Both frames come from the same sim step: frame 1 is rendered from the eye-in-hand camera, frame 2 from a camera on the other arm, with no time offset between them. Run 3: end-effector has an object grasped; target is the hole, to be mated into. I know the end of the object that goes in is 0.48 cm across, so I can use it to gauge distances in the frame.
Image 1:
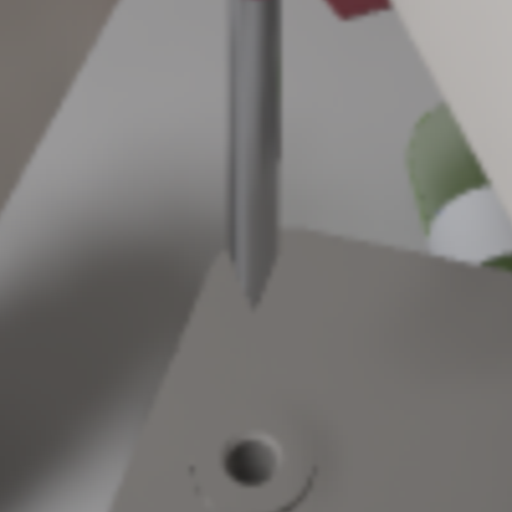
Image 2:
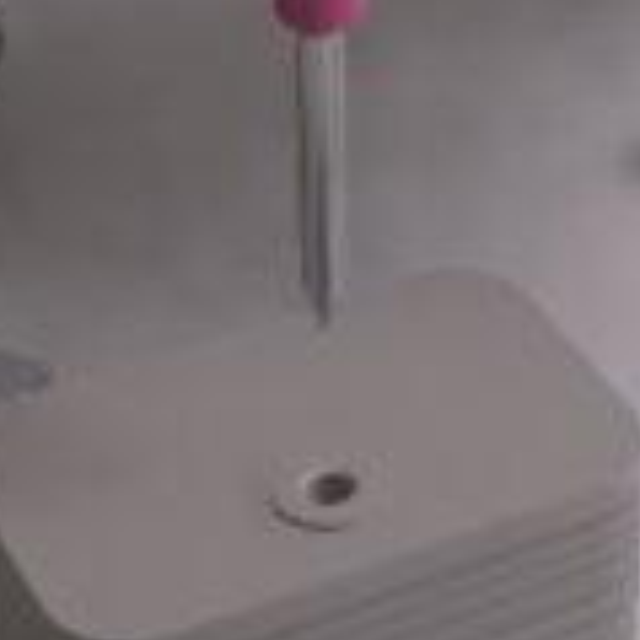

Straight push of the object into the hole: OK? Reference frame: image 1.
Yes. It's lined up and straight, so guide it straight in.
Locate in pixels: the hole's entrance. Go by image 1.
x=252, y=458
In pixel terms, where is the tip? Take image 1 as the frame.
x=253, y=307
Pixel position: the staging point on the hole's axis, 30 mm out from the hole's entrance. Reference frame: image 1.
x=253, y=231
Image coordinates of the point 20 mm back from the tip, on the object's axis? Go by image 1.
x=254, y=143
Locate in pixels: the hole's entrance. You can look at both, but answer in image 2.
x=328, y=485
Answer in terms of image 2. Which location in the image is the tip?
x=324, y=332
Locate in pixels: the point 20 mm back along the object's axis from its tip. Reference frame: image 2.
x=321, y=172
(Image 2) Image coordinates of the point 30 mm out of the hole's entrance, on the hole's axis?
x=323, y=256
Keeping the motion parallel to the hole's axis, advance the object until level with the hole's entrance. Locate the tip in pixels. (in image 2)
x=327, y=485
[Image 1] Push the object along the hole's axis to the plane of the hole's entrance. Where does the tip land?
x=252, y=457
